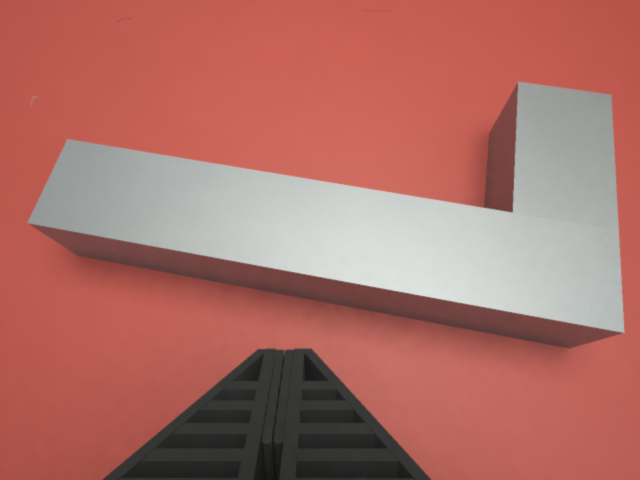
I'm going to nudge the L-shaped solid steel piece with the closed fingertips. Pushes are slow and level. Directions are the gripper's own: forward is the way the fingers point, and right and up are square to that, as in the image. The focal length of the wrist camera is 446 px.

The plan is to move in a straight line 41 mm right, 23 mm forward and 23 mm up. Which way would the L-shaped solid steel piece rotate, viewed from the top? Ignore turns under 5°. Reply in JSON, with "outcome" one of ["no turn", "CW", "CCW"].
{"outcome": "CCW"}

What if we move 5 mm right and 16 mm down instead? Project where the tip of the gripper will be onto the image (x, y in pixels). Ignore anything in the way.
(308, 420)

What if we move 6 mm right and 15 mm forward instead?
(313, 334)

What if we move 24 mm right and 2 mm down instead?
(385, 378)
